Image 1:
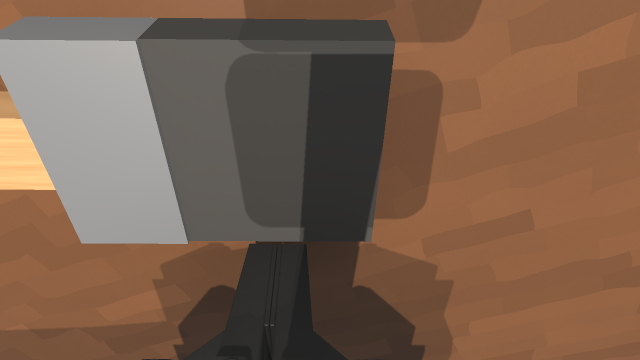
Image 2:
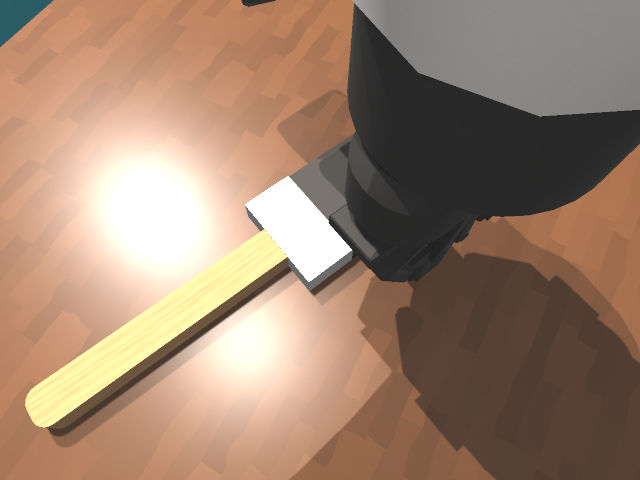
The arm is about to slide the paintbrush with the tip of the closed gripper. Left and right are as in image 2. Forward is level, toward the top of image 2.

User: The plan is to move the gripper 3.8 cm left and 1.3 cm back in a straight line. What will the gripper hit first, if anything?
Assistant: The paintbrush
